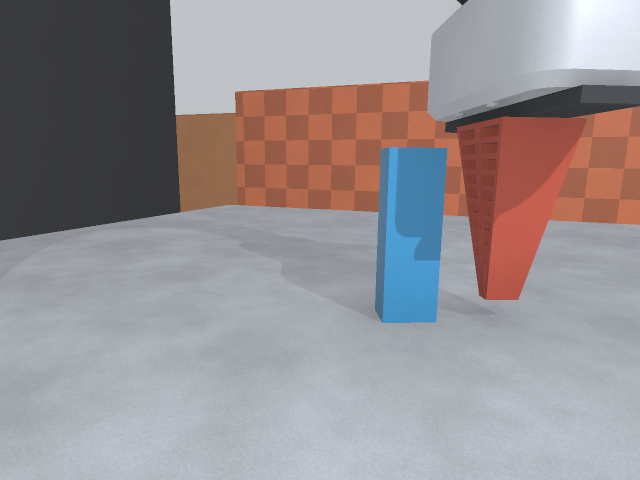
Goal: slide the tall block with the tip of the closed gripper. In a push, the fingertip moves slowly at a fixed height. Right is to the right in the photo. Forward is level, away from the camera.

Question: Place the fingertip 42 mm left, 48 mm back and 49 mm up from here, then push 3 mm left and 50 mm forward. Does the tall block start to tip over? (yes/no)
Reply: yes
